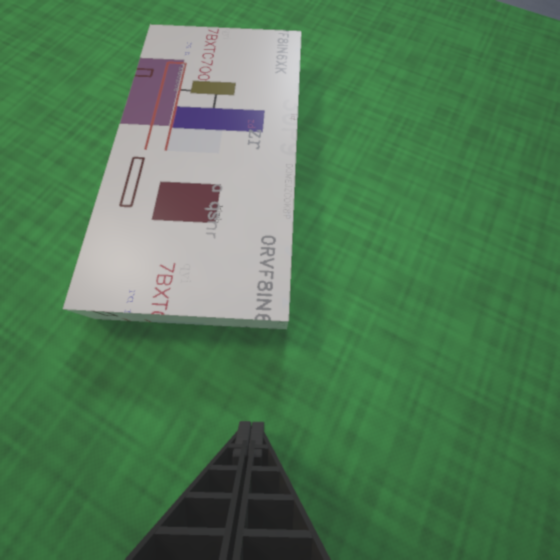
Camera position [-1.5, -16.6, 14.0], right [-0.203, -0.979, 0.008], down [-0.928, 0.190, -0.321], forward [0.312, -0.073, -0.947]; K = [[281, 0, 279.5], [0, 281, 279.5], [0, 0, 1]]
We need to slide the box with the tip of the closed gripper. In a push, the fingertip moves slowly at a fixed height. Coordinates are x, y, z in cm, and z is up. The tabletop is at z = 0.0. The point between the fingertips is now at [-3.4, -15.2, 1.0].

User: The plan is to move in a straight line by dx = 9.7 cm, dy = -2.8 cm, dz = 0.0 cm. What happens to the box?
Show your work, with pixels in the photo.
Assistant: The push goes from [251, 429] to [272, 217].
In the photo, it goes mostly up.
The center of mass is at [210, 158].
The push's line passes right of the center of mass.
Pushing up, right of the center of mass, turns it counterclockwise.
Answer: It slides, and turns counterclockwise by about 15° (seen from above).
